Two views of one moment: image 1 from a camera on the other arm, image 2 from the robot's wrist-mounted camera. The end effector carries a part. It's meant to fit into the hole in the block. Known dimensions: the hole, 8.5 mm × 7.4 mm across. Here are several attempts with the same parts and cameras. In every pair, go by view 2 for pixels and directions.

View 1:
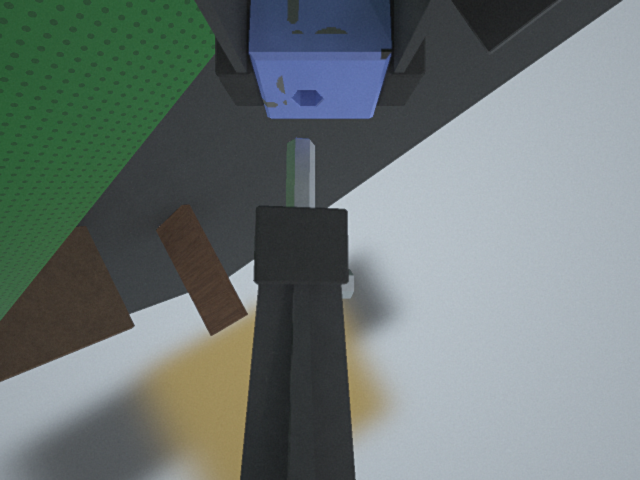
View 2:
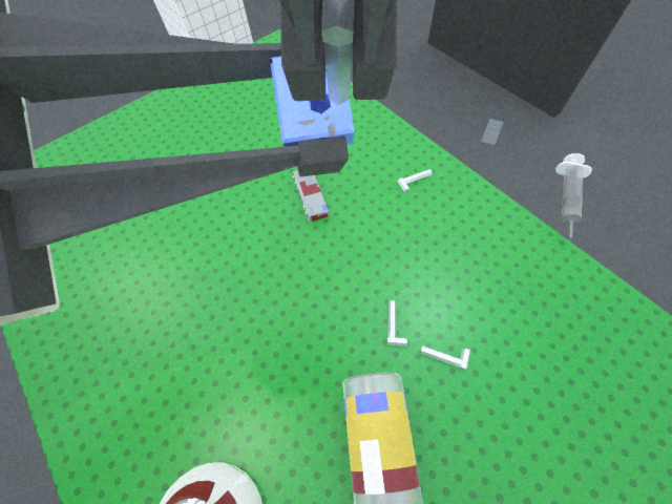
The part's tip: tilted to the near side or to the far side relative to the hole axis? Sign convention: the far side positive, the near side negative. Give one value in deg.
0.0
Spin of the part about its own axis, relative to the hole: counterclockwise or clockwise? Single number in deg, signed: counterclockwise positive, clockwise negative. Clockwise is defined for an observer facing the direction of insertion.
-10.6
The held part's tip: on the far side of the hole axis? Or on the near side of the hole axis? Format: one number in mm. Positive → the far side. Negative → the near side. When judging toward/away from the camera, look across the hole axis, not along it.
-1.5
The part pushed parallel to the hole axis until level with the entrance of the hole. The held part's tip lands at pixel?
[339, 104]
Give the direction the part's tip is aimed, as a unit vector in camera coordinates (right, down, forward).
[0.01, -0.03, 1.00]

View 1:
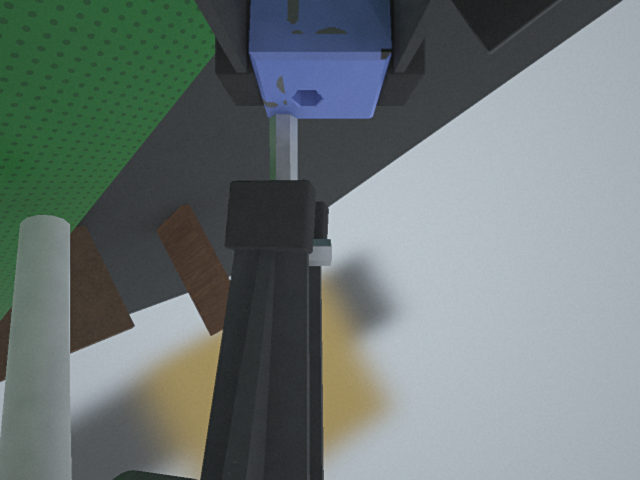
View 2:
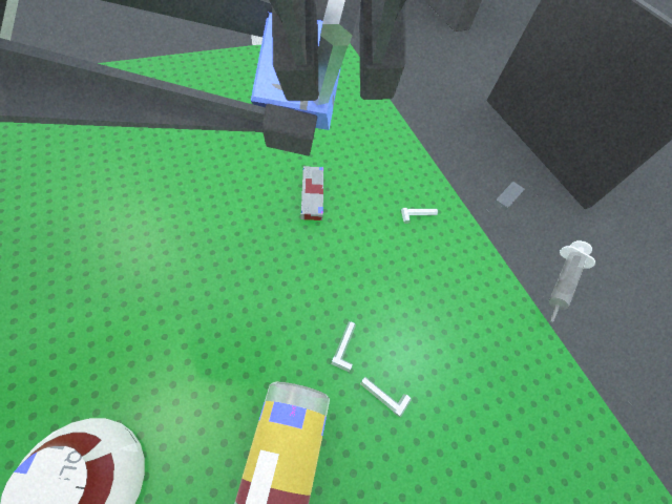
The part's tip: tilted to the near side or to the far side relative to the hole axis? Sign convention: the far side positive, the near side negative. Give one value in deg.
4.4
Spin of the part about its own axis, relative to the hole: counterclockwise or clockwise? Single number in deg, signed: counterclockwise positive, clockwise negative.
-3.7
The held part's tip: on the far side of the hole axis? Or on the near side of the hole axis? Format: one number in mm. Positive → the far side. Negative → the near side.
-9.5
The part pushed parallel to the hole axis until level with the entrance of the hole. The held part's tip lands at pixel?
[319, 95]
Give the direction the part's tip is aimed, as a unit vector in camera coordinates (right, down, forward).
[-0.16, -0.01, 0.99]
